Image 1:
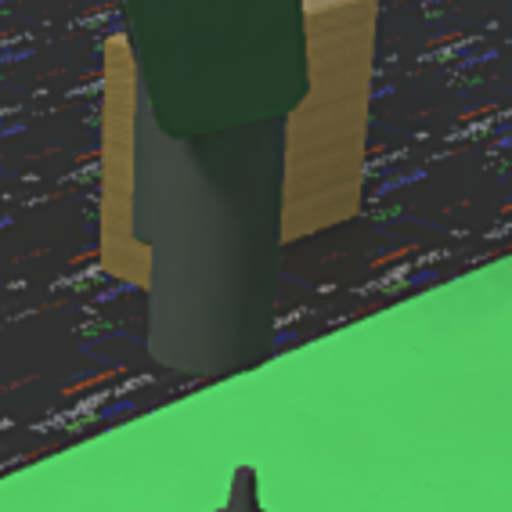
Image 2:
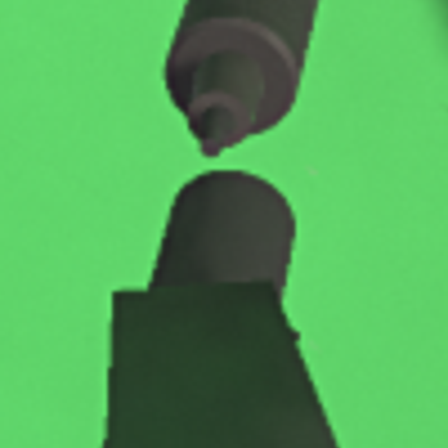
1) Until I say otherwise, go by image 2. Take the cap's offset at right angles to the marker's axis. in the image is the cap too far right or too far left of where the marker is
too far right
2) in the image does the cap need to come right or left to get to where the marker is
left
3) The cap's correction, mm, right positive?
-3.4 mm
